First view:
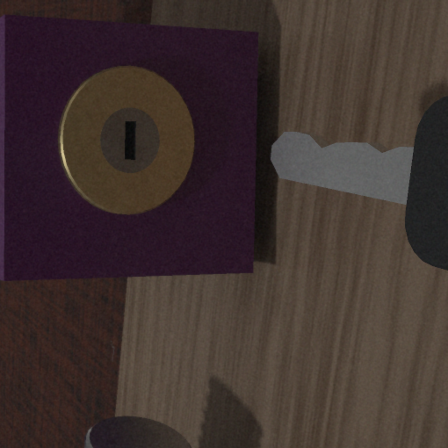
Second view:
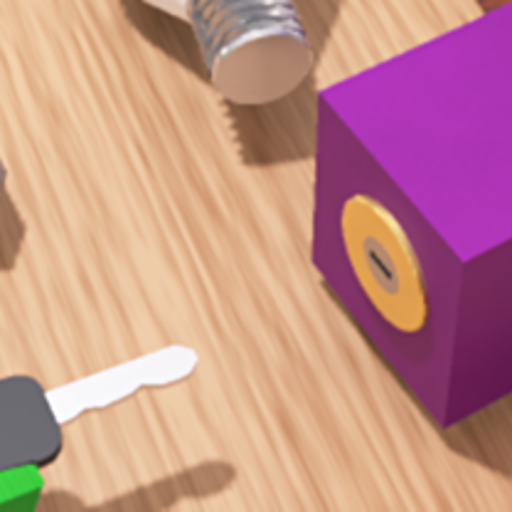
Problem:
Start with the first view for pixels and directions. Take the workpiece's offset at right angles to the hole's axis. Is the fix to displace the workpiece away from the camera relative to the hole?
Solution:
No
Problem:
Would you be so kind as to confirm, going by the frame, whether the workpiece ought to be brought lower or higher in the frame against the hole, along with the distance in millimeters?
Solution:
Higher, 4 mm
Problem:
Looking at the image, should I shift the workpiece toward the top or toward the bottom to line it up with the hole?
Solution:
Shift it toward the top of the image.
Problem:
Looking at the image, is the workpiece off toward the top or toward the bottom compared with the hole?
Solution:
It's off toward the bottom of the image.
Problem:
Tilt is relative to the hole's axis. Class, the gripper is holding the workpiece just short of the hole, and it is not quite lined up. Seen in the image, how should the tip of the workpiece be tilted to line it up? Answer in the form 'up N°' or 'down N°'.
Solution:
down 7°
